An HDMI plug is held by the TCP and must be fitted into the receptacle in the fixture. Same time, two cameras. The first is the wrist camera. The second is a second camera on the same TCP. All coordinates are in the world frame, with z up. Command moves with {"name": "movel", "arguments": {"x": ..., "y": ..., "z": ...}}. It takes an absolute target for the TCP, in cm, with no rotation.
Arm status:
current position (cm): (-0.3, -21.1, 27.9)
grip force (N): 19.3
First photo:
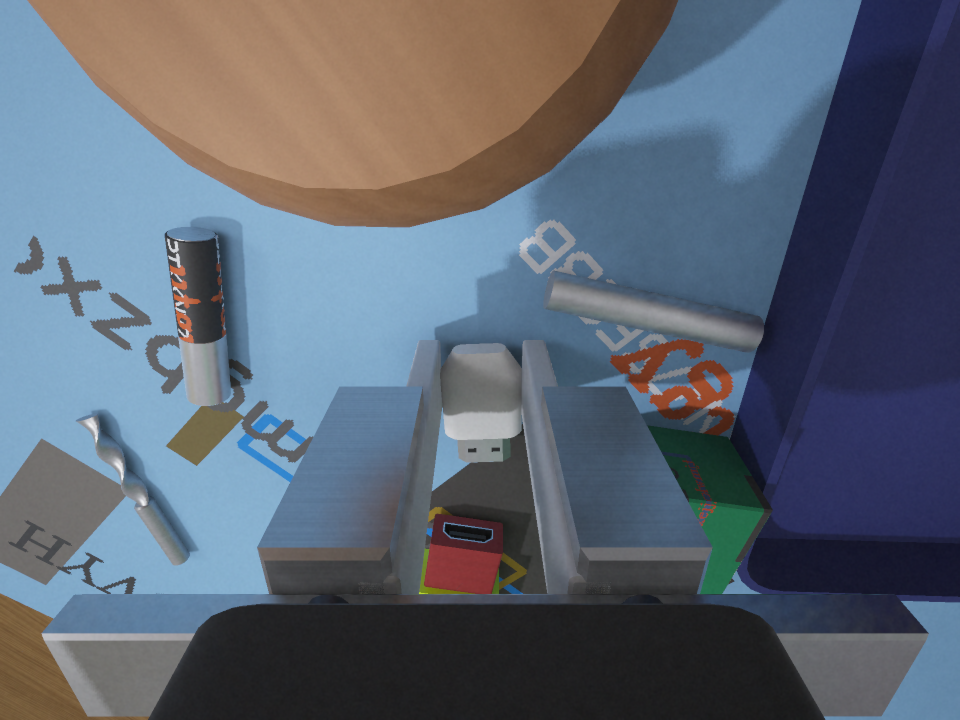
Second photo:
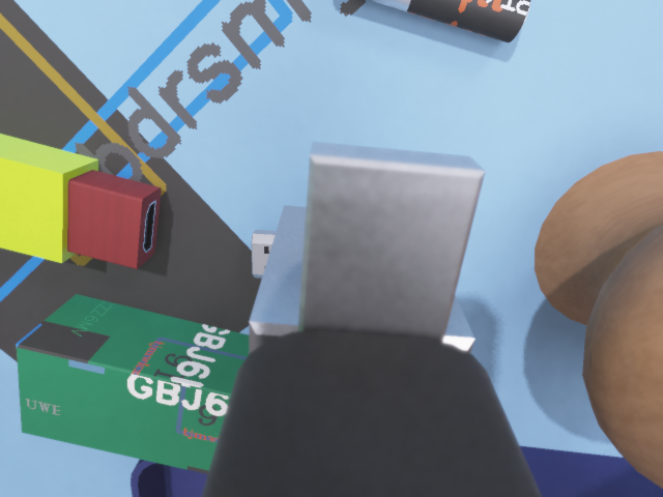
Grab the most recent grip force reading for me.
19.3 N
